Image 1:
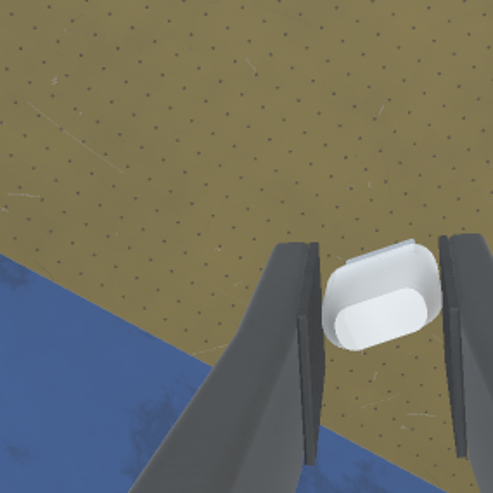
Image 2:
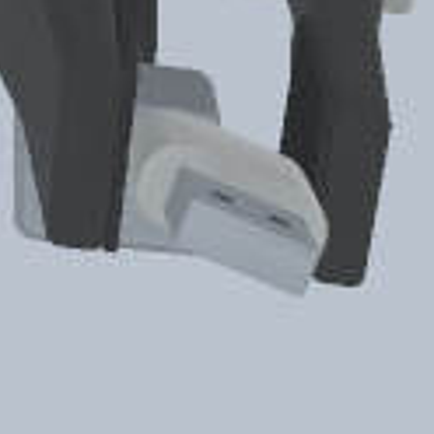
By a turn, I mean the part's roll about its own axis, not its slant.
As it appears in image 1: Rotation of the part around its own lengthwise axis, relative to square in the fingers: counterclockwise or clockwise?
counterclockwise
